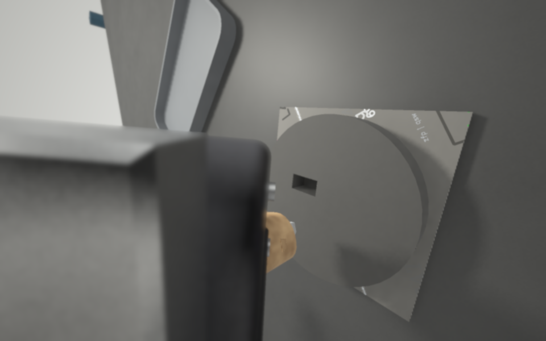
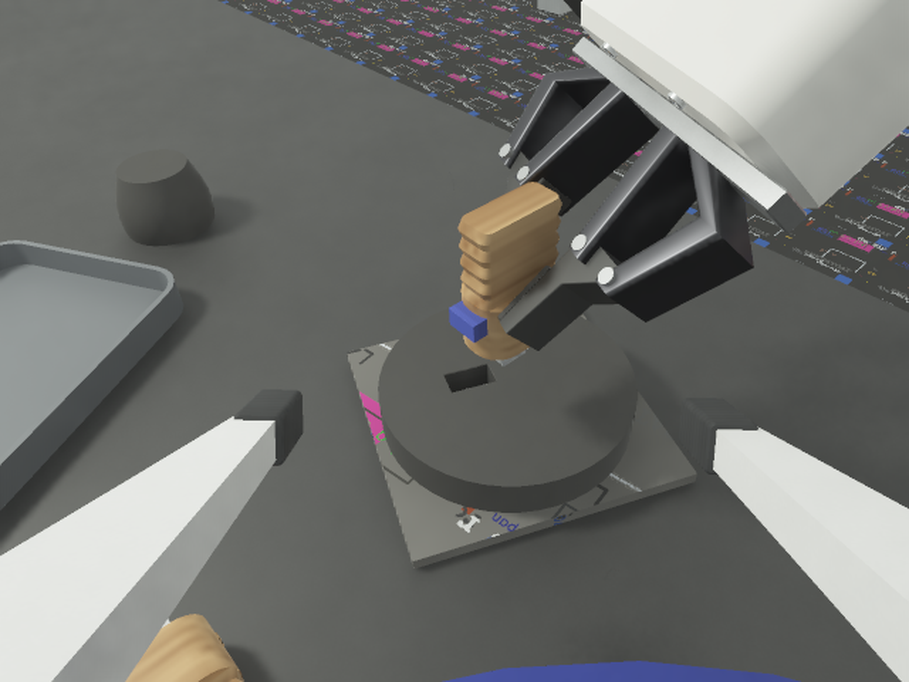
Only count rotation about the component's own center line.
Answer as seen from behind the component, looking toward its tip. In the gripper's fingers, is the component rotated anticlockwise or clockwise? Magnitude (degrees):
21 deg anticlockwise
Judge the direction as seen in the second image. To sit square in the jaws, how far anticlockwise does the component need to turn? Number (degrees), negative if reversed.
-21
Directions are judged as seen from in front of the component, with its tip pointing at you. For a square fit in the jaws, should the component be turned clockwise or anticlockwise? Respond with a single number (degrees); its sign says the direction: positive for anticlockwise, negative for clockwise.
21
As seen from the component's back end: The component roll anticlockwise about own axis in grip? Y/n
yes
